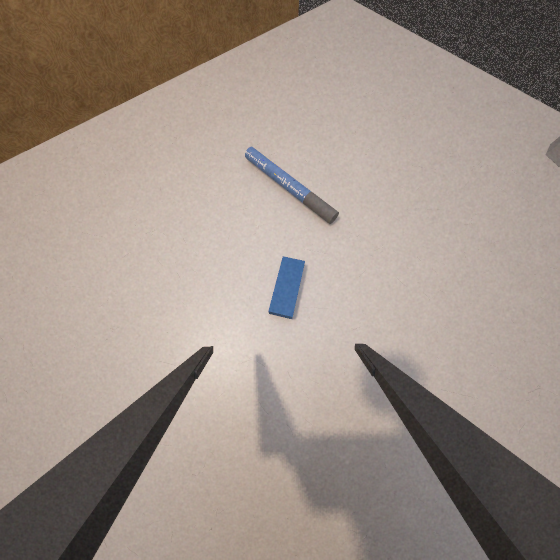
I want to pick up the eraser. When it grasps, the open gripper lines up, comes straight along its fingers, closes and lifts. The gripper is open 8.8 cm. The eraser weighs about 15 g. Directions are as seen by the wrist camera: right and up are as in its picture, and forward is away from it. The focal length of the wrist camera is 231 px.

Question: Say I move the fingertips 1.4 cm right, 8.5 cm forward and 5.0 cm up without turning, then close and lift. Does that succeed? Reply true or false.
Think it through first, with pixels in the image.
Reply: Open fingertips: (252, 273) and (341, 271)
Their height above the table: 1.5 cm
Way in: clear.
Between the pads: nothing. They close 0.2 cm short of it.
Answer: false
